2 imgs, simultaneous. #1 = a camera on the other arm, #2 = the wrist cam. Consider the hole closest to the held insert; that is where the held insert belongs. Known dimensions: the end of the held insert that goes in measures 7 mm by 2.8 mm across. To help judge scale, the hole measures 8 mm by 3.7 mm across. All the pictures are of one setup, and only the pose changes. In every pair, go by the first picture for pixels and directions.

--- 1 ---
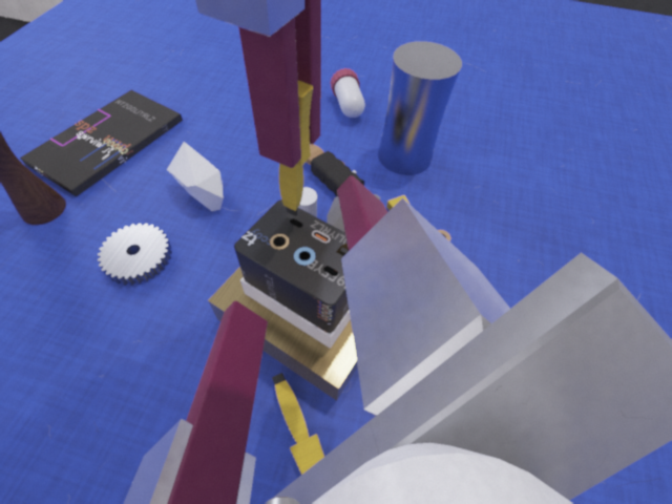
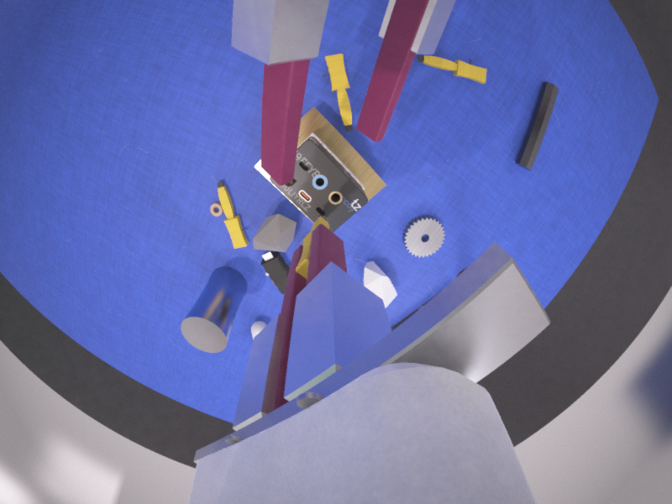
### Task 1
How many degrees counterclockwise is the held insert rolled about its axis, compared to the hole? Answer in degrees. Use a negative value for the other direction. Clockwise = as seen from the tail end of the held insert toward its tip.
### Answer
5.1

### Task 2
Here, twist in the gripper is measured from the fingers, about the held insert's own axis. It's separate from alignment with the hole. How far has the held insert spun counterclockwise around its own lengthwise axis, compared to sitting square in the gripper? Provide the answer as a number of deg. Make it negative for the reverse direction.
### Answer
0.0

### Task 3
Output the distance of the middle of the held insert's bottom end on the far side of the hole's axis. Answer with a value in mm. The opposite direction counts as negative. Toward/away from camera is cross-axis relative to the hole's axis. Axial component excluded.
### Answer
3.4

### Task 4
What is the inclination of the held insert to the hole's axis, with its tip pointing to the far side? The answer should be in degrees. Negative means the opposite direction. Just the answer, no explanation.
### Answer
0.3

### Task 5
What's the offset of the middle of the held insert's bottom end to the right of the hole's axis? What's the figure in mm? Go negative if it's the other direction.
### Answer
-1.8
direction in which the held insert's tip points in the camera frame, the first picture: [-0.08, 0.56, 0.82]

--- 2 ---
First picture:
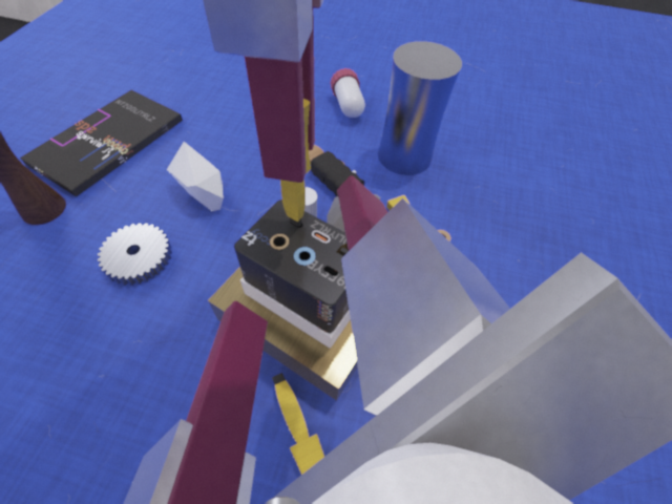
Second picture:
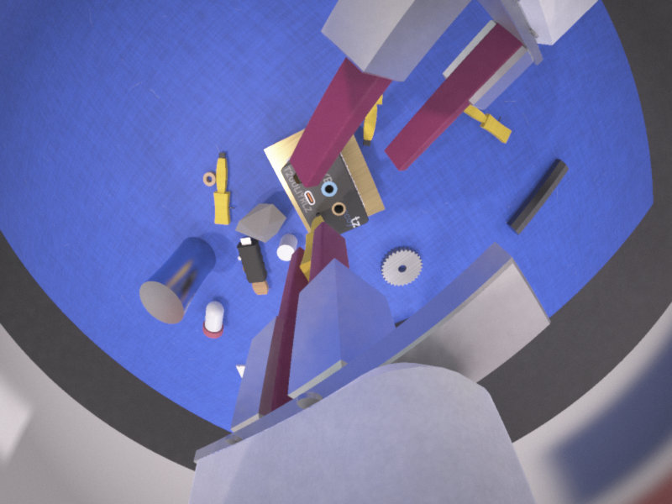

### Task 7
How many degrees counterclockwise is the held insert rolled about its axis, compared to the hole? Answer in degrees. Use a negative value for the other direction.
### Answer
0.0

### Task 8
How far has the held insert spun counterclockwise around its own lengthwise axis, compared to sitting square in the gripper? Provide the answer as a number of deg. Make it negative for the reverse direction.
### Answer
-23.6

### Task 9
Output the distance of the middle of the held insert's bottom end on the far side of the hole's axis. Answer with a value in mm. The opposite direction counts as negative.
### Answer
0.1

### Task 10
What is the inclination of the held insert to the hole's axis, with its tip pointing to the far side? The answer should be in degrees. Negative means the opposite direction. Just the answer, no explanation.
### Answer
-0.3

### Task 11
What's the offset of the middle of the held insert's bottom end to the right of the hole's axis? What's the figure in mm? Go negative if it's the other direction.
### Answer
-0.4
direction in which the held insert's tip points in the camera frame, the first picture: [-0.04, 0.57, 0.82]

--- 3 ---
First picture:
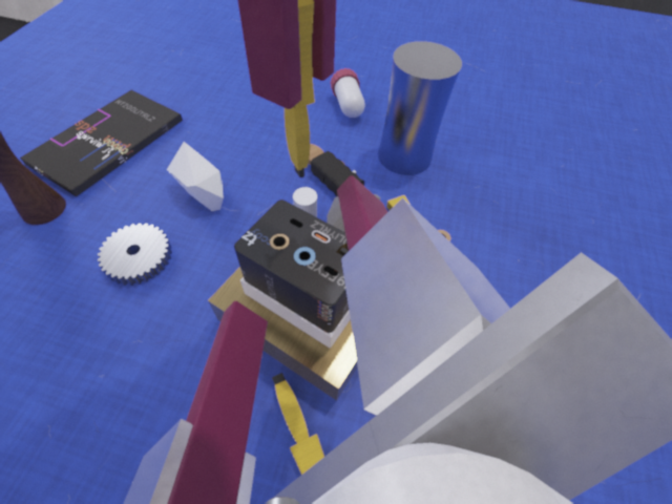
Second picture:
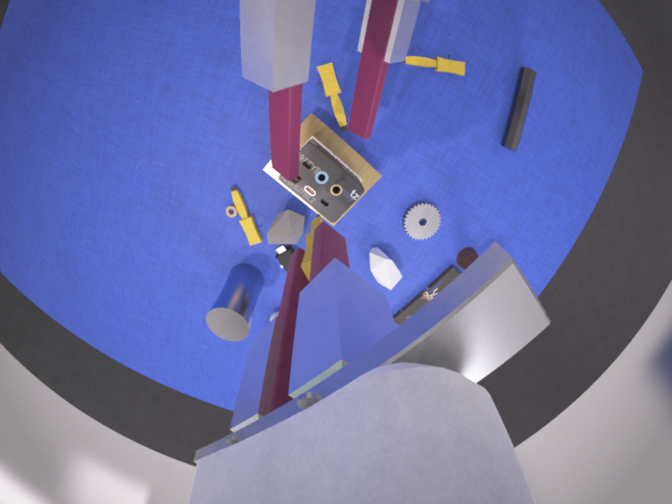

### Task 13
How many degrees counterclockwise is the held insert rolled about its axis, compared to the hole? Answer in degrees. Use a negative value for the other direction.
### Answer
-26.2

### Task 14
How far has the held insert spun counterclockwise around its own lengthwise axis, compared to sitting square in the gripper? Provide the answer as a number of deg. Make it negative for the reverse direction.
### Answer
-26.2

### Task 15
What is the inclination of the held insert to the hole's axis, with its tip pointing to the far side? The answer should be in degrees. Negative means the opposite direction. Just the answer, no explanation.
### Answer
0.0

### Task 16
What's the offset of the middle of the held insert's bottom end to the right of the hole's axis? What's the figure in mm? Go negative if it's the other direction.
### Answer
3.2
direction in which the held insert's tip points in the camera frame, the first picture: [-0.04, 0.56, 0.83]

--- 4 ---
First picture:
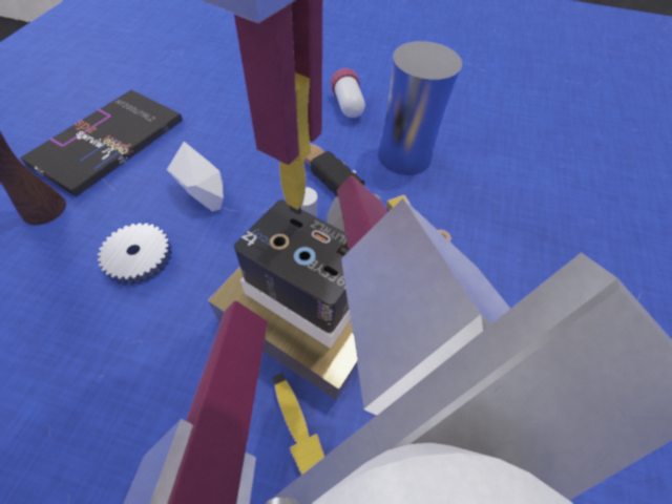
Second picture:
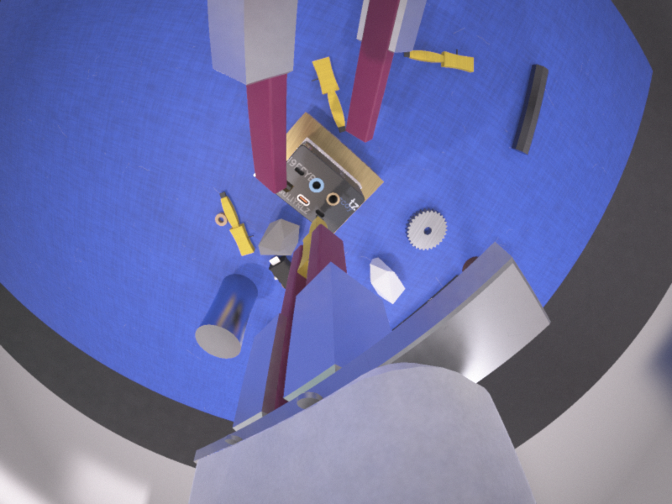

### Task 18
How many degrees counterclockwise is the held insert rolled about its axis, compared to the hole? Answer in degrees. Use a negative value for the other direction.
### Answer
0.0

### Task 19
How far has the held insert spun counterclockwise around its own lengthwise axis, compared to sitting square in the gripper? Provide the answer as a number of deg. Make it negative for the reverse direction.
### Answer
0.0

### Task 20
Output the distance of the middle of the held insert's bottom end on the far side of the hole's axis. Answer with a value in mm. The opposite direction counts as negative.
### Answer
0.0

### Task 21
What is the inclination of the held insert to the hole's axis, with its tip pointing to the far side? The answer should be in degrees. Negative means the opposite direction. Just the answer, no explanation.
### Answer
0.0

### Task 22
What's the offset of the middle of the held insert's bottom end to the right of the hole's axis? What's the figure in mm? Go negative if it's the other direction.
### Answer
0.0
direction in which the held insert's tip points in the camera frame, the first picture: [-0.04, 0.56, 0.83]

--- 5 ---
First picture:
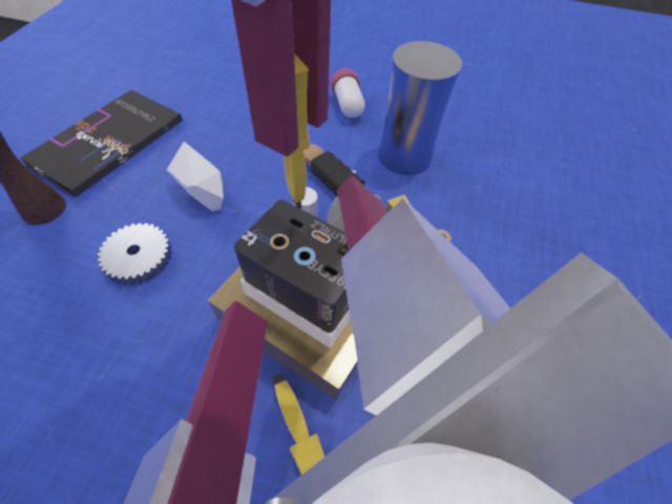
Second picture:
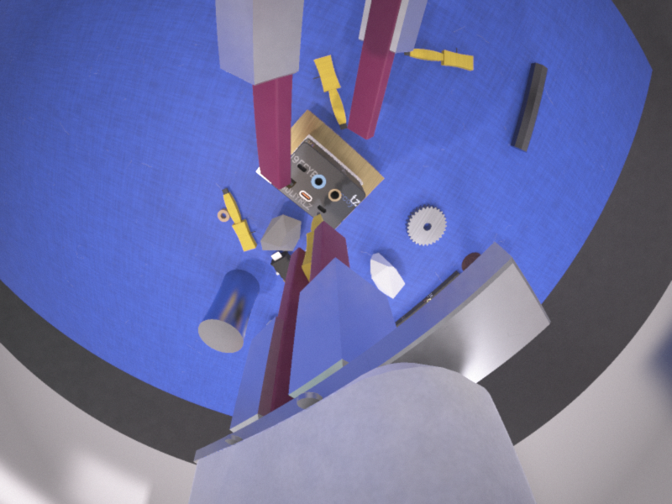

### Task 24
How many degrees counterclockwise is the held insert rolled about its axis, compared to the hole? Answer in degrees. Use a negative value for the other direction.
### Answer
-28.3

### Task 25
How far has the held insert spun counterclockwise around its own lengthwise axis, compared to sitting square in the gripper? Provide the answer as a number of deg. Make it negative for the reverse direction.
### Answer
-28.2

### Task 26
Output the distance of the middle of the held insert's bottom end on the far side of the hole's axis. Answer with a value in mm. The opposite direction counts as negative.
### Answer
0.0

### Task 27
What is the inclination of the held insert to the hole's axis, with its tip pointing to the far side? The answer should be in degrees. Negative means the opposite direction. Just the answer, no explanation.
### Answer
-0.9

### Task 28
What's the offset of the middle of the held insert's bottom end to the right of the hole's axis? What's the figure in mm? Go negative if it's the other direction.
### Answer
1.3
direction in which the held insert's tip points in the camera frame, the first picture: [-0.03, 0.57, 0.82]
